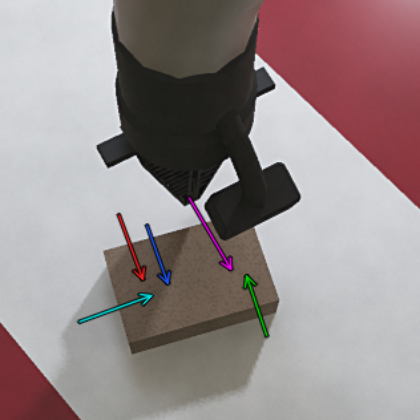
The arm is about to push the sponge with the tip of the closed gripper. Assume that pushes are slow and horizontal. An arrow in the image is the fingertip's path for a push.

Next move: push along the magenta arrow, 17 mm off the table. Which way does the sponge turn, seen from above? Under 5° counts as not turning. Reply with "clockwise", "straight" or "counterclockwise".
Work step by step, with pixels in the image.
The push goes from [188, 197] to [230, 269].
In the image, it goes mostly down.
The center of mass is at [190, 282].
The push's line passes right of the center of mass.
Pushing down, right of the center of mass, turns it clockwise.
Answer: clockwise
